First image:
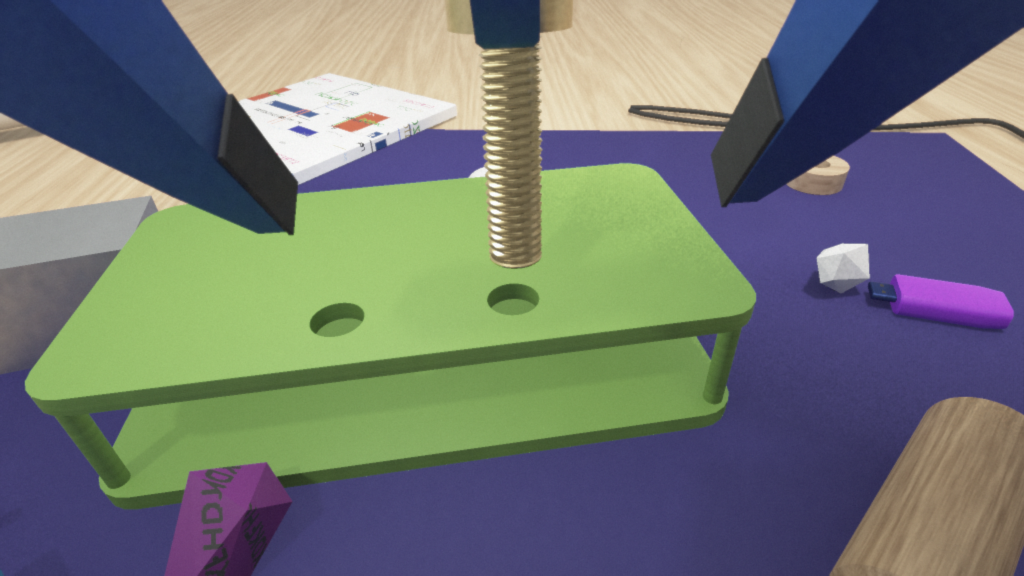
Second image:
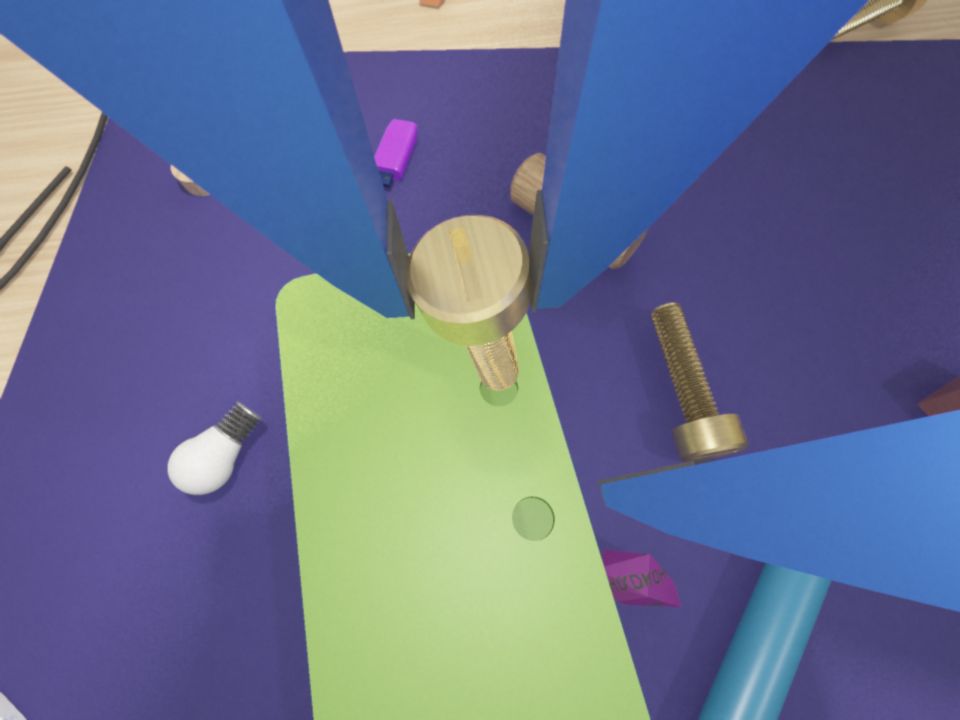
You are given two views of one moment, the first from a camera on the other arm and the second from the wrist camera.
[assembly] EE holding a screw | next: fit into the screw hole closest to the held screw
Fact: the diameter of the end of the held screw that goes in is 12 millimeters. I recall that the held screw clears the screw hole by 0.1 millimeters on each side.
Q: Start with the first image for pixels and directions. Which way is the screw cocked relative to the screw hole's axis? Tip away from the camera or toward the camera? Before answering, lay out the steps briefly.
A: If it were straight, the screw would be seen about 57° from end-on
It's seen about 63° from end-on
Its tail end leans 63 - 57 = 6° away from the camera, so its tip points toward the camera
Answer: toward

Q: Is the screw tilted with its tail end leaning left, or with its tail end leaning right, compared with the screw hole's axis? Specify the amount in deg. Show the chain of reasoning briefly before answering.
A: Tip at (515, 257)
30 mm back along its center line: (512, 120)
If it were straight, that would be at (511, 126)
The difference has a component of 0.9 px right
At about 5.16 px/mm, that's 0.9 / 5.16 = 0.2 mm
Its tail end leans asin(0.2 / 30) = 0° that way
Answer: 0°
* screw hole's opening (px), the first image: (513, 298)
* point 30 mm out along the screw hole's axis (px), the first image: (508, 181)
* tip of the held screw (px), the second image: (499, 372)
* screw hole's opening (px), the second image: (498, 387)
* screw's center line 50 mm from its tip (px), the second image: (472, 285)
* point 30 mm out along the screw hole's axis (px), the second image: (500, 350)
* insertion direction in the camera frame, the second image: [0.03, 0.35, 0.94]
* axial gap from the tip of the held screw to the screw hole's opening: 11.6 mm
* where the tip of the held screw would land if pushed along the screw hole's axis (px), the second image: (498, 385)
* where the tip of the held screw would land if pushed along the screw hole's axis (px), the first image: (516, 298)
